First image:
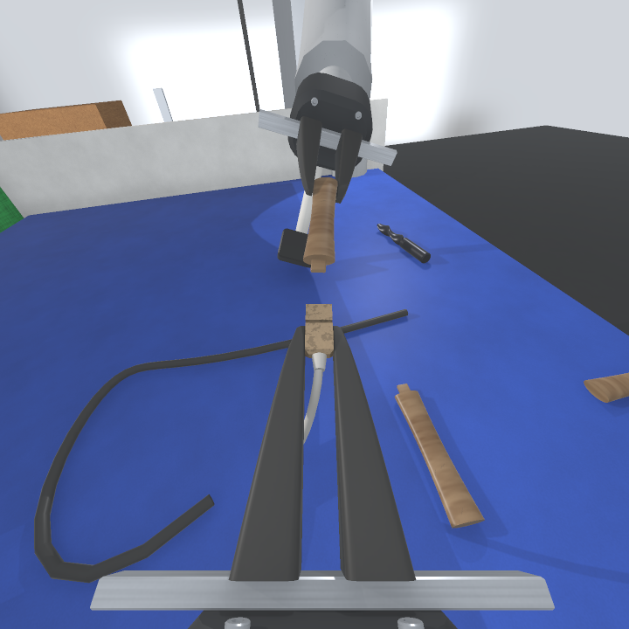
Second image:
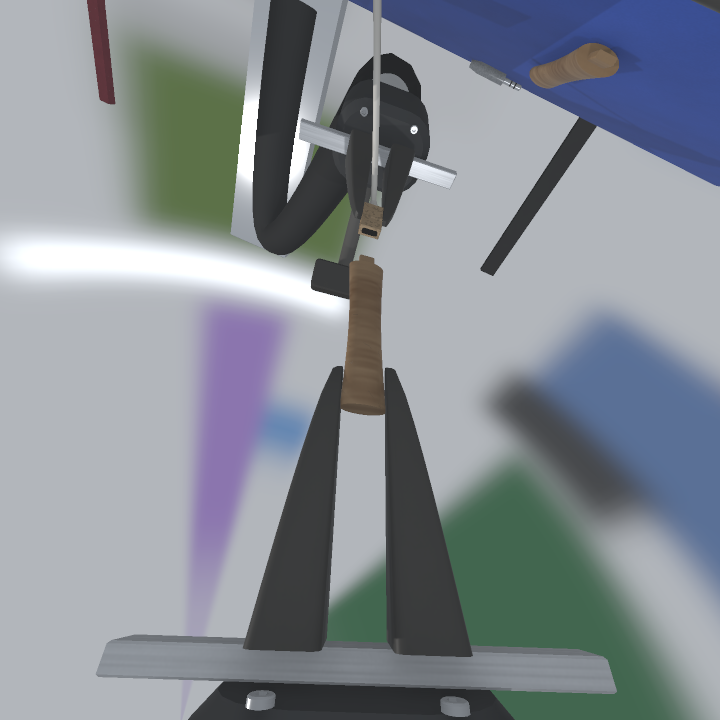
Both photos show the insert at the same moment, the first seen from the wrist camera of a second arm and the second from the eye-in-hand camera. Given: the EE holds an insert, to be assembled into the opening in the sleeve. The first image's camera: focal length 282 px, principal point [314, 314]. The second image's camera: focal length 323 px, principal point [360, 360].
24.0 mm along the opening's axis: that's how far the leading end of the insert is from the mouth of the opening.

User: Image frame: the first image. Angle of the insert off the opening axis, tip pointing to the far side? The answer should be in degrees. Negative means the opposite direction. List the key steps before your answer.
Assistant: Tip at [318, 271]
50 mm back along its center line: [323, 210]
If it were straight, that would be at [317, 211]
The difference has a component of 0.3 px to the near side
At about 1.47 px/mm, that's 0.3 / 1.47 = 0.2 mm
Its back end leans asin(0.2 / 50) = 0° that way
Final answer: 0
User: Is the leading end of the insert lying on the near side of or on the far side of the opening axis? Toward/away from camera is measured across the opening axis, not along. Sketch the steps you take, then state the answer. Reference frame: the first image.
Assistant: The first image: tip at [318, 271], opening at [318, 307]
The second image: tip at [366, 257], opening at [369, 232]
Let g be the gap along the axis, d the offset away from the first image's camera, and s the offset to the right in the first image
s ≈ -0.1 mm
In the first image it looks 18.2 mm out along the axis: 0.8 g - 0.6 d = 18.2
In the second image it looks 11.7 mm out along the axis: 0.54 g - 0.83 d + 0.16 s = 11.7
Solving: g = 23.8 mm, d = 1.3 mm
Final answer: Far side
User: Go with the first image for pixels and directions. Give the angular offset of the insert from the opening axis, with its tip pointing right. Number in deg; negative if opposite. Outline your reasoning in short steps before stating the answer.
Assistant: Tip at [318, 271]
50 mm back along its center line: [323, 210]
If it were straight, that would be at [317, 211]
The difference has a component of 5.6 px right
At about 1.66 px/mm, that's 5.6 / 1.66 = 3.4 mm
Its back end leans asin(3.4 / 50) = 4° that way, so its tip points left
Final answer: -4
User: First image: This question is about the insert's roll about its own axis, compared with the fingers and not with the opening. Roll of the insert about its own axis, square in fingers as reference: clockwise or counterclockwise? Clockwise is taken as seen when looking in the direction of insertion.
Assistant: Clockwise
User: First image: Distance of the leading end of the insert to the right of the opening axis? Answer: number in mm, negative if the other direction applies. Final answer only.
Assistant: -0.1
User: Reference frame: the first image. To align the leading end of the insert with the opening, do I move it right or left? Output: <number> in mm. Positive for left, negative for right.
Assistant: -0.1
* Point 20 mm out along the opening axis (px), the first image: [318, 274]
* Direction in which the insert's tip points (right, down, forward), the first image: [-0.07, 0.81, -0.58]
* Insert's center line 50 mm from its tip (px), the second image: [364, 338]
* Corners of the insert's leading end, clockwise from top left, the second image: [359, 254], [374, 258], [373, 261], [358, 257]
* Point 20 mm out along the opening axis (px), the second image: [366, 255]
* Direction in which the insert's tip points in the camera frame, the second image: [0.03, -0.82, 0.57]
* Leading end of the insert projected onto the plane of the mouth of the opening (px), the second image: [370, 229]
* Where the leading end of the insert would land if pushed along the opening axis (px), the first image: [318, 309]
